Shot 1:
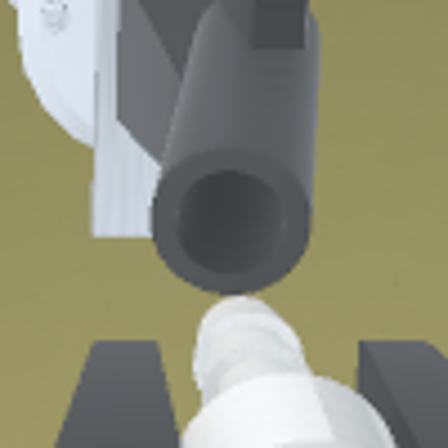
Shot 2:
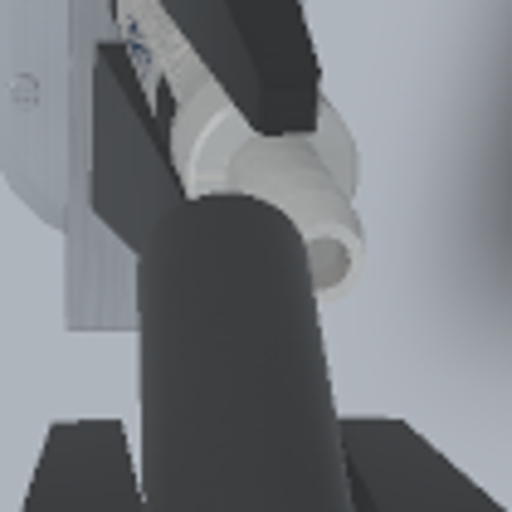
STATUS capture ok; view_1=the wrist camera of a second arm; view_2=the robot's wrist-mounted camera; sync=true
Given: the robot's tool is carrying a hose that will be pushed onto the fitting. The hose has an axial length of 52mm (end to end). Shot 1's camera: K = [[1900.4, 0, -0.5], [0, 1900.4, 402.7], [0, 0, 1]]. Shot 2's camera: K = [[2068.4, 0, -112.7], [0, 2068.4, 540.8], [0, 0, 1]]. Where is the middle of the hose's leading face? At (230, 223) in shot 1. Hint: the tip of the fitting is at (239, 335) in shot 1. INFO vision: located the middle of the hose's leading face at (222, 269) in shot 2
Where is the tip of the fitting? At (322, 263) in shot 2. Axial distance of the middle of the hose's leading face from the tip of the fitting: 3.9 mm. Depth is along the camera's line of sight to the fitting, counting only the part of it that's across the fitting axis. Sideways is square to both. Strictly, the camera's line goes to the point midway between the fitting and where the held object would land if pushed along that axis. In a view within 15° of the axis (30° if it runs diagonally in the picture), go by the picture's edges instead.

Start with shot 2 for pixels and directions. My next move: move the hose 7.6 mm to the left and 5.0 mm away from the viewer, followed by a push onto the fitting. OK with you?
Not yet. That move goes the wrong way. Tilt the hose's rear end 8 degrees to the right and 7 degrees toward the viewer, pivoting on its leading end. Move the hose 7.6 mm to the right and 5.0 mm away from the viewer. Then guide it straight on.
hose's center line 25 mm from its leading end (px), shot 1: (244, 128)
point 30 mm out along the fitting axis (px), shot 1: (205, 227)
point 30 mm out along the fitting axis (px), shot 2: (393, 389)
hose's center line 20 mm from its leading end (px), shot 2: (234, 390)
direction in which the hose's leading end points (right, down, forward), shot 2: [0.09, -0.57, 0.82]
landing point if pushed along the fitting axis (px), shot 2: (216, 255)
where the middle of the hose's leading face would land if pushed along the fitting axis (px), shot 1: (235, 237)
